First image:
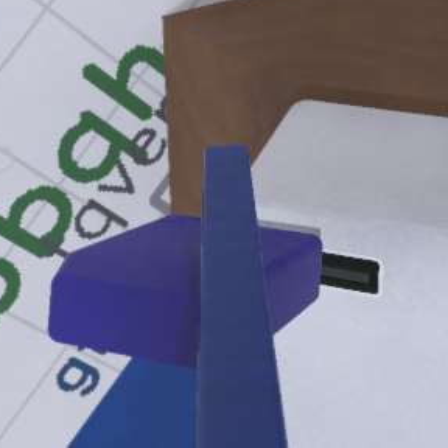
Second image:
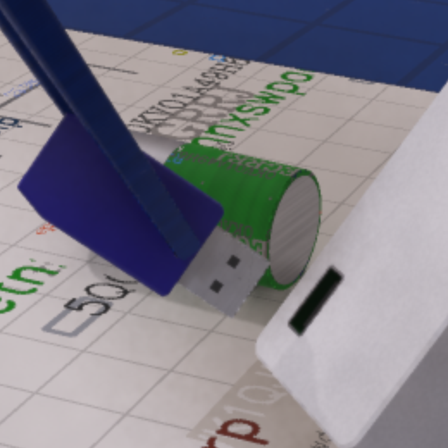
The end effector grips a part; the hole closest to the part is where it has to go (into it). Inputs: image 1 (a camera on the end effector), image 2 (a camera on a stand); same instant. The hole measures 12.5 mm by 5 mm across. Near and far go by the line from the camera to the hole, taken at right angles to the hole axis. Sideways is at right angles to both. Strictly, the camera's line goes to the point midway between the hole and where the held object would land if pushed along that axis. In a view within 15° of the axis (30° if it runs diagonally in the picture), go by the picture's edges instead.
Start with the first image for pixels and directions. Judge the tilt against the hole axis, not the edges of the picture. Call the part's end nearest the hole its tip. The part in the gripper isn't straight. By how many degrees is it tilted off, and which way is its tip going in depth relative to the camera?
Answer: 20°, tip away from the camera
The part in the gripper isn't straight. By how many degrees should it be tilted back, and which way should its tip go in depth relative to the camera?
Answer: 20°, tip toward the camera
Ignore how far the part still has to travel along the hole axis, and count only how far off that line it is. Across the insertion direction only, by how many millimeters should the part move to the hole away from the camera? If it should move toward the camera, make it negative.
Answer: +5 mm
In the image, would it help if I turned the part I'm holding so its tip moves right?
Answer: No
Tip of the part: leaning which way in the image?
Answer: Right
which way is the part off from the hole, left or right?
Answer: left
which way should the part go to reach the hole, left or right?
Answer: right
